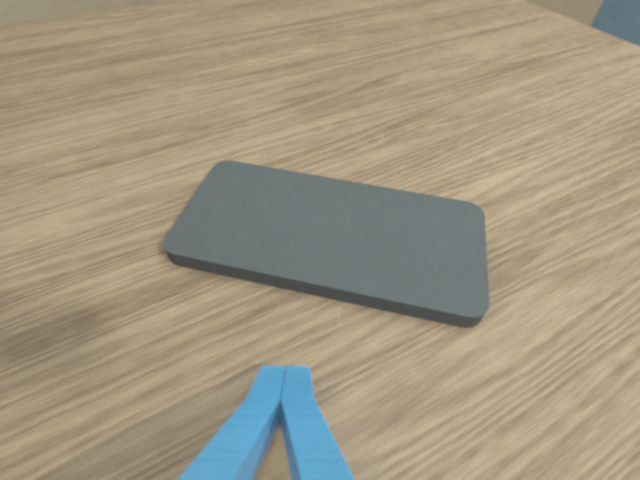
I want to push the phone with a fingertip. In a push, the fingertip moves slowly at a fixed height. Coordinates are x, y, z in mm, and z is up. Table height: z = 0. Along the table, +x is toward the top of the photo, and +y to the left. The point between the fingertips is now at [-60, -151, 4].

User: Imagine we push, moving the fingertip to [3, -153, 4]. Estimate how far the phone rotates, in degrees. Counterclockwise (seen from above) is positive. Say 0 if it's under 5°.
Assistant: -9
